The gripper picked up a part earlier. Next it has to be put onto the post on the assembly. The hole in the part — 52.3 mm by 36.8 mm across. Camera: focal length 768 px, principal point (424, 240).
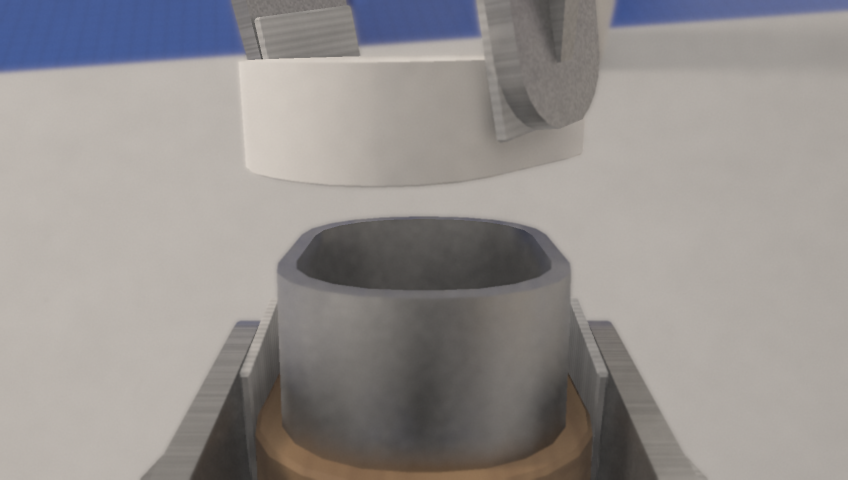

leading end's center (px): (424, 156)
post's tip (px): (424, 247)
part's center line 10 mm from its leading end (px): (423, 89)
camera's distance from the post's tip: 10.4 cm
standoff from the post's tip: 0.0111 m
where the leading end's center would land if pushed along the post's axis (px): (424, 228)

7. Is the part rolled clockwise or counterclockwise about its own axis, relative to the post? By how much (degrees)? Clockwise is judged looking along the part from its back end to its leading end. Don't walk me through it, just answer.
clockwise, 40°

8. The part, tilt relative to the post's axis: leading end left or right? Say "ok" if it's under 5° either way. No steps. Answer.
ok

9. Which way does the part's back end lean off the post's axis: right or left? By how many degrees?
left, 1°

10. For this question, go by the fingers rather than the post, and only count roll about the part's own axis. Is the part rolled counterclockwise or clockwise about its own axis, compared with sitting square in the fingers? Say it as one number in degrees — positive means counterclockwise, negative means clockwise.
0

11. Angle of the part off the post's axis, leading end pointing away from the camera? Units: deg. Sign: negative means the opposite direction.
3

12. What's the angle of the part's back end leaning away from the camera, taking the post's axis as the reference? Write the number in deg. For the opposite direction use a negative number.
-3

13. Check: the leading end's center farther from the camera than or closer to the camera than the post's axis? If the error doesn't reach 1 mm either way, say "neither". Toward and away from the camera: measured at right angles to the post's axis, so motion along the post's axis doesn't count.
farther

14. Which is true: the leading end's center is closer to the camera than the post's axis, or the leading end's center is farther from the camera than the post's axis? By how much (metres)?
farther, 0.0141 m
